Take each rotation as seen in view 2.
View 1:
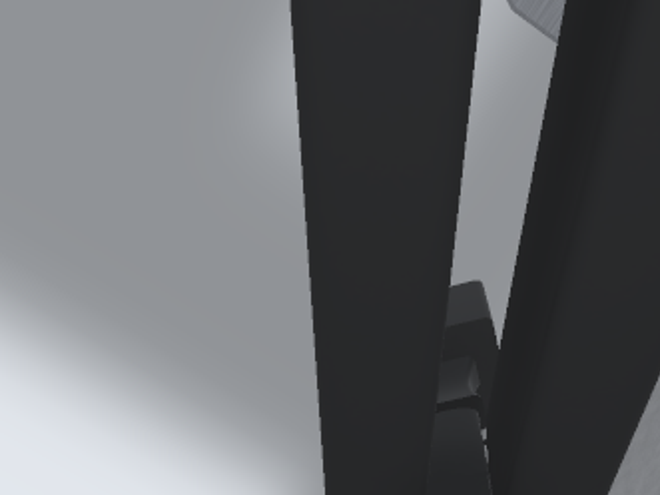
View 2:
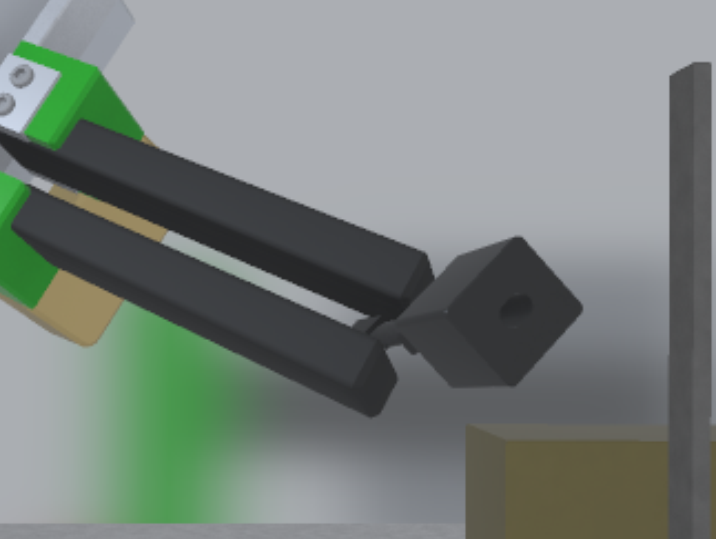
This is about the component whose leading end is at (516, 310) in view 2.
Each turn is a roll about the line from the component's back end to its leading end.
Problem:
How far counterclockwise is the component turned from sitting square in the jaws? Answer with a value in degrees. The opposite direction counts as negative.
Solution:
-15.5

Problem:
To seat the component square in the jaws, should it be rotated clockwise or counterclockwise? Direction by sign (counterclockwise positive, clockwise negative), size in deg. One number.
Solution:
15.5
